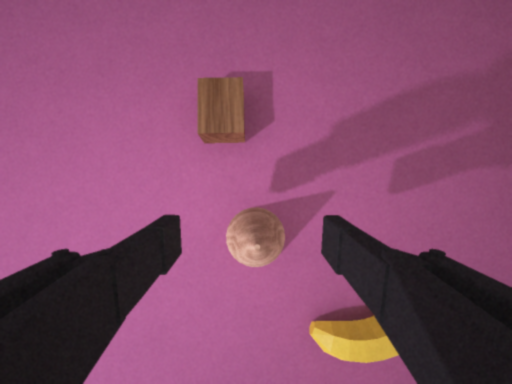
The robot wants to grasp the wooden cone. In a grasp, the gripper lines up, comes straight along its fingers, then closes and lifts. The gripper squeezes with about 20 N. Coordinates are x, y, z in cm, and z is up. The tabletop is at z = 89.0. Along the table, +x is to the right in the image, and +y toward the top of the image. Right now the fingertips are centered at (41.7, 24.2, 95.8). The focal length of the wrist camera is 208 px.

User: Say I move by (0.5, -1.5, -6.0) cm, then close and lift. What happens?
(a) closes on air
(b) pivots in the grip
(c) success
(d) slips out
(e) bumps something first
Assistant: c

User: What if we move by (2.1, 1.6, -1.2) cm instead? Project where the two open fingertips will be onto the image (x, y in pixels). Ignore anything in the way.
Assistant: (219, 208) and (346, 209)

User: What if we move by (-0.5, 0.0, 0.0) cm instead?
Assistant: (173, 234) and (314, 235)

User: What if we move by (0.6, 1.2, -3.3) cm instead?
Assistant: (203, 214) and (314, 214)

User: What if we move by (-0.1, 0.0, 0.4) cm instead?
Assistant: (177, 235) and (322, 235)
